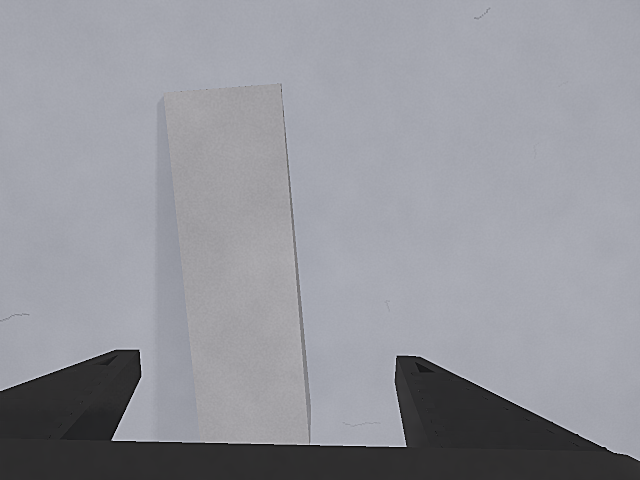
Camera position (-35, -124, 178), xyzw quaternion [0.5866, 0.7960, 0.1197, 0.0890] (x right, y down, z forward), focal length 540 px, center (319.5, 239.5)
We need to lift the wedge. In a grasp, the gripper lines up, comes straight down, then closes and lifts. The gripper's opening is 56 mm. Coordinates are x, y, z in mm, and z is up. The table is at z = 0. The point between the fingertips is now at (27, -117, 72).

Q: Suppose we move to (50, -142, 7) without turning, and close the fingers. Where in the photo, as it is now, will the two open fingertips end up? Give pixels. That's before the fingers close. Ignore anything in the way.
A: (116, 301) and (279, 305)

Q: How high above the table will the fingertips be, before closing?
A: 7 mm

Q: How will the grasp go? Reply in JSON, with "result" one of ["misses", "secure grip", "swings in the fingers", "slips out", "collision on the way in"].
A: {"result": "collision on the way in"}

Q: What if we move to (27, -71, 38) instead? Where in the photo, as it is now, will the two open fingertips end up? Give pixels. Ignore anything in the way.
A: (335, 343) and (529, 348)

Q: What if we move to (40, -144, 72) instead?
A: (11, 381) and (264, 387)

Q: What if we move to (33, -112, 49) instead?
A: (184, 344) and (396, 349)

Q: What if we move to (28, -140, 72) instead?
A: (35, 338) and (294, 344)
